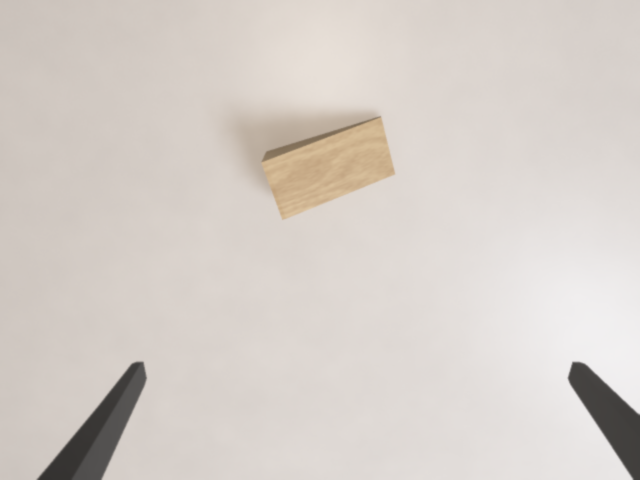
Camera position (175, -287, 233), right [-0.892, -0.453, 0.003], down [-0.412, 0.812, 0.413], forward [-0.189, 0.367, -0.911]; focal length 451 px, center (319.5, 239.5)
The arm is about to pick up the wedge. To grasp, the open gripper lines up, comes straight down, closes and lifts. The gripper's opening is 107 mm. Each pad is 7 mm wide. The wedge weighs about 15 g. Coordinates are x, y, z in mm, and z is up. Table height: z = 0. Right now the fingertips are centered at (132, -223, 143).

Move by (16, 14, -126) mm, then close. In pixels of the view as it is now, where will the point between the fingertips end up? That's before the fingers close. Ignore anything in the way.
(297, 211)

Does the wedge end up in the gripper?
No
